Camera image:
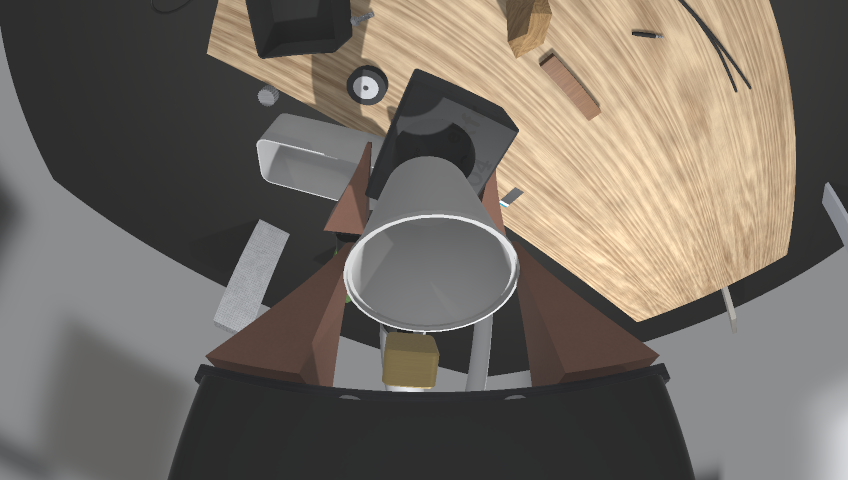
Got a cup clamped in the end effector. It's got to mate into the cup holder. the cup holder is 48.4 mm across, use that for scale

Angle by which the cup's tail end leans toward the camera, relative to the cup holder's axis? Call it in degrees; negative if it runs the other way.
-1

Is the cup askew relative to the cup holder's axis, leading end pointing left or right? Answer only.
Left

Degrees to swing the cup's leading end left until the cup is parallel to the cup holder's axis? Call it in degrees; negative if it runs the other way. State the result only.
-2

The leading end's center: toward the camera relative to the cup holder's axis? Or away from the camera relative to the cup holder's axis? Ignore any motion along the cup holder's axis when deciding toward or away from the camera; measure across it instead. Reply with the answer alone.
Away

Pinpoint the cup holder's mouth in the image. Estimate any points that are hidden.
[433, 158]

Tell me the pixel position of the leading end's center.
[426, 193]

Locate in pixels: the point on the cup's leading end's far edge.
[427, 226]

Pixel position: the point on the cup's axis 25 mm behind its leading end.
[428, 226]

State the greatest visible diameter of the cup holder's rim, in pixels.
84

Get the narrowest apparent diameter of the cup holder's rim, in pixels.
75

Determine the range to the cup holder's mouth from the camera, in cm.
17.6 cm

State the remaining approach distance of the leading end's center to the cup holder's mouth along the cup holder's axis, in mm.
35 mm

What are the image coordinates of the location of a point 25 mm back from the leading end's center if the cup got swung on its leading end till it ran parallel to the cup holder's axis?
[426, 225]

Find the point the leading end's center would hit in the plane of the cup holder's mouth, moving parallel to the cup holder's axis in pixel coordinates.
[427, 162]
